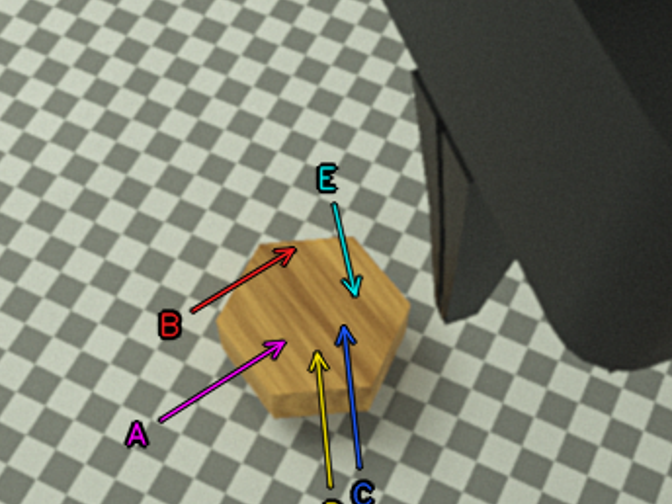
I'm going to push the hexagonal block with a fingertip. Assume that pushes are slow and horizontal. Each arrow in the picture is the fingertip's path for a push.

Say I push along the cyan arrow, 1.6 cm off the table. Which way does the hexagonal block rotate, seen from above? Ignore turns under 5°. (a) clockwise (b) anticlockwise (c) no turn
a
